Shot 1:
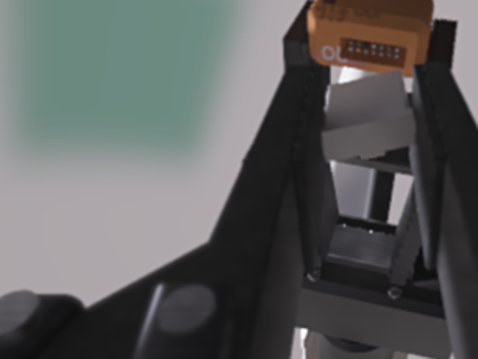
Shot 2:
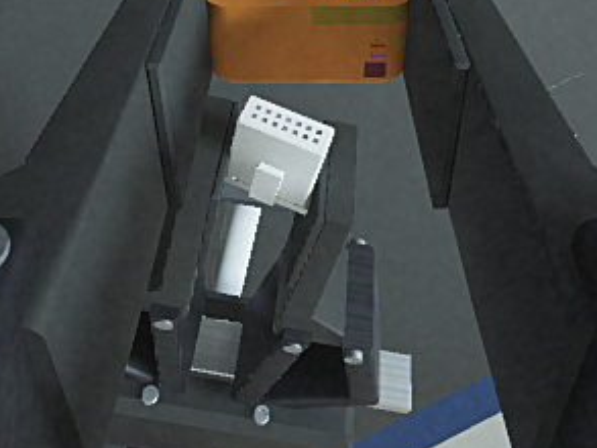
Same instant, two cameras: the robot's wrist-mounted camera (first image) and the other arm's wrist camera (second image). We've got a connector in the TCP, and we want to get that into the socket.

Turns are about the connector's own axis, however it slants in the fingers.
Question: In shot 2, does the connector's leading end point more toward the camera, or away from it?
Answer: Toward
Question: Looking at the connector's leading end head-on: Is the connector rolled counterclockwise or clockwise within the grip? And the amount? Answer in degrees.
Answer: 13 degrees clockwise
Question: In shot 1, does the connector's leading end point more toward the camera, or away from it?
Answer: Away
